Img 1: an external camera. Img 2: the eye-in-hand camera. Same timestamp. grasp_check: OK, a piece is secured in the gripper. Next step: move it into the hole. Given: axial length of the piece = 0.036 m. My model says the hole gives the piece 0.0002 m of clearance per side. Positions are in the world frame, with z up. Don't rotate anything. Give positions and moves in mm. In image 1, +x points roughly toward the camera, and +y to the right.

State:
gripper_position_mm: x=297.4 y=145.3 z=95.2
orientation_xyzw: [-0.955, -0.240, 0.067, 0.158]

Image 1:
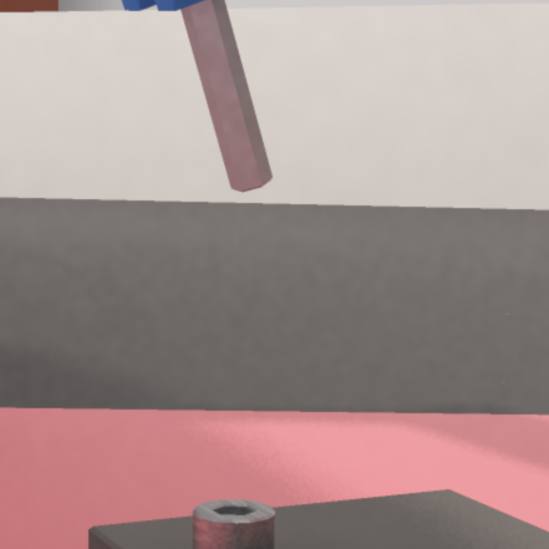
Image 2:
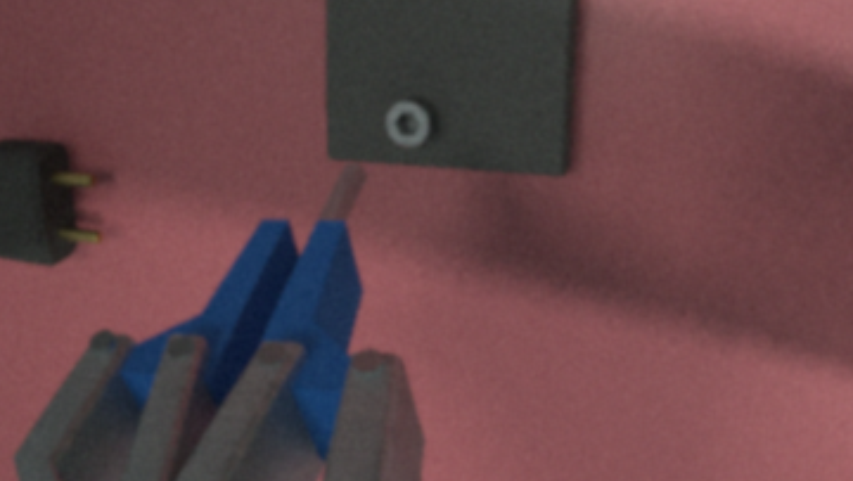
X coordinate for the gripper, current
297.4

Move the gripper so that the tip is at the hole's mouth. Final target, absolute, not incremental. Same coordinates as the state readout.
x=292.9 y=143.2 z=47.3

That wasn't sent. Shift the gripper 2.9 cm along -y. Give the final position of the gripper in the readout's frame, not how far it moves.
x=297.4 y=116.3 z=95.2

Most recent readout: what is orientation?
[-0.955, -0.240, 0.067, 0.158]
